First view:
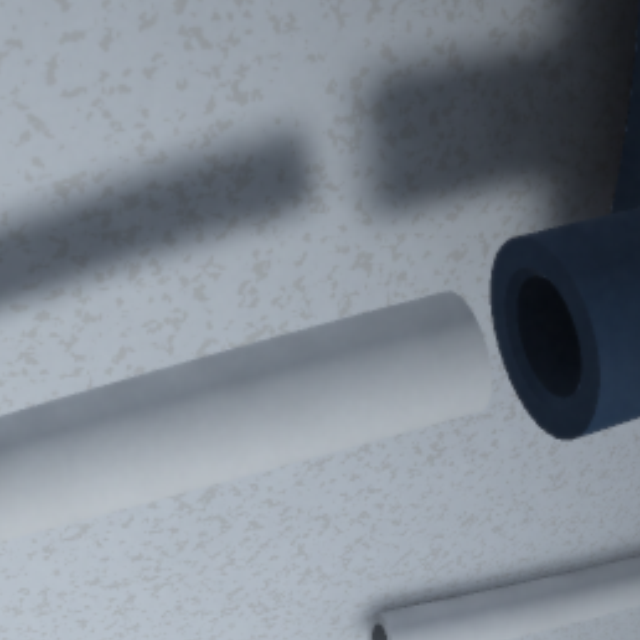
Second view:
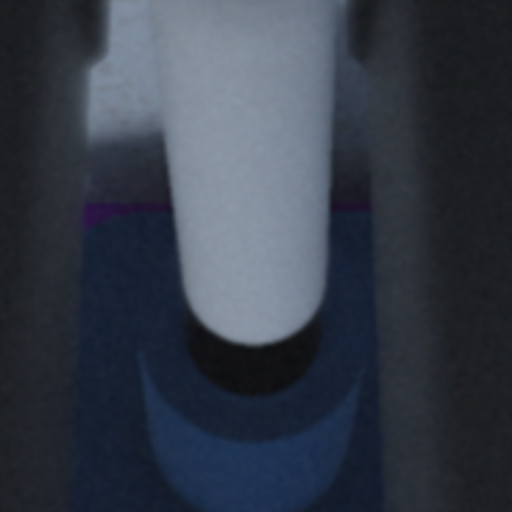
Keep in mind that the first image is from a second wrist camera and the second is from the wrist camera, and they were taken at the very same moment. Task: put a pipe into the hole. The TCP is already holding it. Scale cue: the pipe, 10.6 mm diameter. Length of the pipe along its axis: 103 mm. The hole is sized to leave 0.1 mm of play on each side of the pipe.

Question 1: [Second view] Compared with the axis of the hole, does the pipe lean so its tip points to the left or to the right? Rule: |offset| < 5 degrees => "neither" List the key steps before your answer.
Tip at (254, 272)
30 mm back along its center line: (246, 90)
If it were straight, that would be at (260, 106)
The difference has a component of 14.5 px to the left
At about 16.3 px/mm, that's 14.5 / 16.3 = 0.9 mm
Its rear end leans asin(0.9 / 30) = 2° that way, so its tip points to the right
Final answer: neither

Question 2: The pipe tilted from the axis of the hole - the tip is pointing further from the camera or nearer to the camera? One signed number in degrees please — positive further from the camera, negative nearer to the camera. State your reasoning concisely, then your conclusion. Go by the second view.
If it were straight, the pipe would be seen about 19° from end-on
It's seen about 21° from end-on
Its rear end leans 21 - 19 = 2° further from the camera, so its tip points nearer to the camera
Final answer: -2

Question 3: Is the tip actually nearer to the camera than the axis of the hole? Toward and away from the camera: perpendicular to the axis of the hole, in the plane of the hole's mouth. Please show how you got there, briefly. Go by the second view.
The second view: tip at (254, 272), hole at (253, 323)
The first view: tip at (463, 351), hole at (541, 338)
Let g be the gap along the axis, d the offset away from the second view's camera, and s the offset to the right in the second view
s ≈ 0.0 mm
In the second view it looks 3.6 mm out along the axis: 0.3 g + 0.95 d = 3.6
In the first view it looks 7.6 mm out along the axis: 0.84 g + 0.31 d - 0.44 s = 7.6
Solving: g = 8.7 mm, d = 1.1 mm
Final answer: No

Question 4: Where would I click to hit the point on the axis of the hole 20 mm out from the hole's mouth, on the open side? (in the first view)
(361, 390)

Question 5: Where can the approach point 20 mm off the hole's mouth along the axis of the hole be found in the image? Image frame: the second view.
(256, 231)

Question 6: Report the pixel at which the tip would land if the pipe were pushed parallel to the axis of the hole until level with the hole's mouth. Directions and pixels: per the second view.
(253, 310)

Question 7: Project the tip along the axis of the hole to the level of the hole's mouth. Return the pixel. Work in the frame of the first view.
(535, 330)
